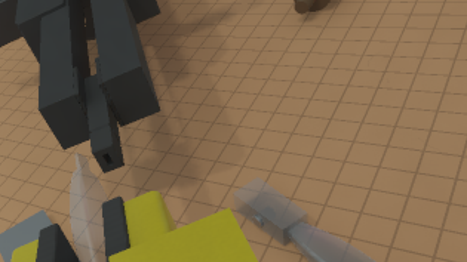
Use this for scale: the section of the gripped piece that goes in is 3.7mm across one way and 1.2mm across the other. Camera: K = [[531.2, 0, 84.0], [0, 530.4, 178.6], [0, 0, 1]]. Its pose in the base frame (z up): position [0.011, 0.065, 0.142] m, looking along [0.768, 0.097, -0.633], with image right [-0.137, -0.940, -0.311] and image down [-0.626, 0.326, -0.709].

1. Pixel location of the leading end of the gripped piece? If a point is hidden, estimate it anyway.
(80, 156)
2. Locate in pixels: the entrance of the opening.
(108, 159)
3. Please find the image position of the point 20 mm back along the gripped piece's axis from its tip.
(90, 204)
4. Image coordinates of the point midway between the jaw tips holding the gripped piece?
(103, 255)
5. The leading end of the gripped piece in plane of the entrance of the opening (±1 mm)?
yes
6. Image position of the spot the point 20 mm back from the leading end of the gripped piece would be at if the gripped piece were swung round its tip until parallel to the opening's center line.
(84, 205)
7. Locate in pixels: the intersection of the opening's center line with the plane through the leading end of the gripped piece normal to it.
(108, 160)
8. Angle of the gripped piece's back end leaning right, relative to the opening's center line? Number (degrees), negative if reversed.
4.4
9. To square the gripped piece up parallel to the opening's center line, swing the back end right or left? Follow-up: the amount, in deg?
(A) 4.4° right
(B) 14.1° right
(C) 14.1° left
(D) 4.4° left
D
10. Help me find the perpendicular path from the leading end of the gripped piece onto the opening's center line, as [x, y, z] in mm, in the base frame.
[-0.7, -6.8, -4.1]
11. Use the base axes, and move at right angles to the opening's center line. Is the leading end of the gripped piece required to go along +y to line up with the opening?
no
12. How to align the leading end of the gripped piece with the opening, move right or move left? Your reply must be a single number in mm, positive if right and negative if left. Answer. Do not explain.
8
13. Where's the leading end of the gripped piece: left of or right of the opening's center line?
left
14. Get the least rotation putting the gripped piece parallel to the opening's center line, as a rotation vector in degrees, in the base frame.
[0, 1, -4]
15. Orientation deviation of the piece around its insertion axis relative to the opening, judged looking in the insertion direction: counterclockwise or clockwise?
counterclockwise
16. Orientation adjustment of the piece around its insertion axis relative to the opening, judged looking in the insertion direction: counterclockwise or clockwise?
clockwise
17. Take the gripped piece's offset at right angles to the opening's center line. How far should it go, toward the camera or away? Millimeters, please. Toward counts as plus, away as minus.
-2 mm
